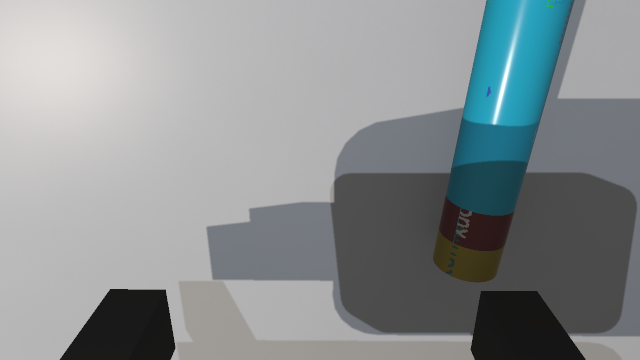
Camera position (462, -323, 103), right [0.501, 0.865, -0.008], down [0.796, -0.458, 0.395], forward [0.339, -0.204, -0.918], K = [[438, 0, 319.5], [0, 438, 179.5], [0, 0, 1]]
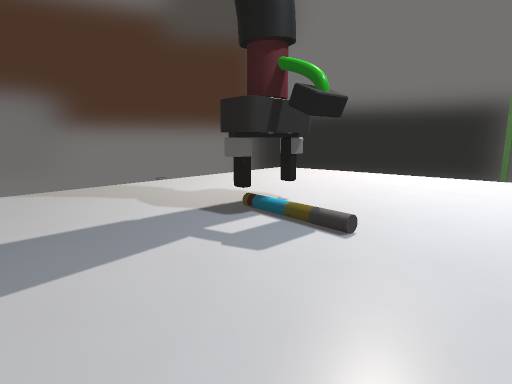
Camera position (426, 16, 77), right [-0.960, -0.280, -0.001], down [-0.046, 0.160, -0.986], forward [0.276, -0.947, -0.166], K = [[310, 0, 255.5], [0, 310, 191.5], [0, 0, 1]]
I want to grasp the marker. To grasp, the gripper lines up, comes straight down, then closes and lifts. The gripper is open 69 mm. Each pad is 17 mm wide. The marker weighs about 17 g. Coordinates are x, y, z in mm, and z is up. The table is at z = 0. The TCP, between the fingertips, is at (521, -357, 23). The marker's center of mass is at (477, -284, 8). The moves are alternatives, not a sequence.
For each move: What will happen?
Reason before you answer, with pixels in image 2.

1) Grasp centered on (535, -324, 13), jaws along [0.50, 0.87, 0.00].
Open fingertips: (224, 199) and (268, 192)
Their height above the table: 13 mm
Way in: clear.
The fingers overlap it by 3 mm from their tips.
They meet a corner or a slope.
That's too steep for friction to hold.
Answer: It slips out of the fingers as they lift.

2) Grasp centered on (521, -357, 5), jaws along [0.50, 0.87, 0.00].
Open fingertips: (246, 201) and (284, 194)
Their height above the table: 5 mm
Way in: a finger hits the marker at (248, 193).
Answer: A finger hits the marker on the way in.

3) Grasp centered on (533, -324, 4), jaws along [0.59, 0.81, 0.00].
Open fingertips: (224, 206) and (272, 199)
Their height above the table: 4 mm
Way in: clear.
The fingers overlap it by 12 mm from their tips.
Width at the pads: 15 mm
Once gripped, the pads press on it head-on.
Weight: about 17 g
Center of mass: (291, 209), 67 mm horizontally from the middle of where it's gripped
The pads can hold that.
Answer: It's held firmly, and lifts cleanly.

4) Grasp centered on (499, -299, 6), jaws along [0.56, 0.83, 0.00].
Open fingertips: (247, 211) and (295, 202)
Their height above the table: 6 mm
Way in: clear.
The fingers overlap it by 10 mm from their tips.
Width at the pads: 15 mm
Once gripped, the pads press on it about 5° from head-on.
Weight: about 17 g
Center of mass: (291, 209), 26 mm horizontally from the middle of where it's gripped
The pads can hold that.
Answer: It's held firmly, and lifts cleanly.

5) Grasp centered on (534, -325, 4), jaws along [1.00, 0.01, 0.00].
Open fingertips: (221, 201) and (277, 204)
Their height above the table: 4 mm
Way in: clear.
The fingers overlap it by 12 mm from their tips.
They only catch its edge, so the first finger pushes it aside.
Answer: A finger catches its edge, and pushes it aside.

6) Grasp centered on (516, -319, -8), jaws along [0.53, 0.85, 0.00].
Open fingertips: (239, 219) and (283, 209)
Their height above the table: -8 mm
Way in: a finger hits the table at (242, 214).
Answer: A finger hits the table on the way in.
